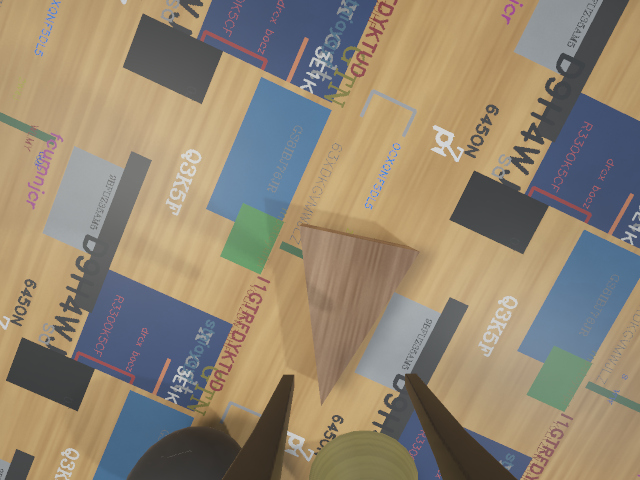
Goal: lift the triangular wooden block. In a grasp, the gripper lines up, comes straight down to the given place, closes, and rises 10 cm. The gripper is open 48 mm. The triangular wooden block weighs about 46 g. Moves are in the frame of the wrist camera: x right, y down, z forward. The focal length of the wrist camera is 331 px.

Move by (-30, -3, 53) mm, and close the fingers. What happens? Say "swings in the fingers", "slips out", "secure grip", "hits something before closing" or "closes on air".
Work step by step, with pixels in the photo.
Open fingertips: (251, 337) and (331, 336)
Their height above the table: 9 mm
Way in: a finger hits the triangular wooden block at (332, 351).
Answer: hits something before closing
